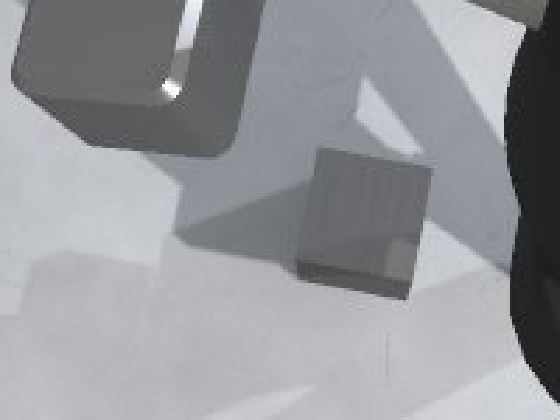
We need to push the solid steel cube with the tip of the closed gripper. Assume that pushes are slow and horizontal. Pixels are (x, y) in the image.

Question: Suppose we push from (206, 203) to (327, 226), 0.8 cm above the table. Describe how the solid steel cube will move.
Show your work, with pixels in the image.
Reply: In the image, it goes mostly right.
The center of mass is at (363, 226). Projected to the push's height, it's at (362, 230).
The push's line passes through the center of mass.
Pushing right, through the center of mass, slides it with almost no turn.
Answer: It slides along with almost no turn.
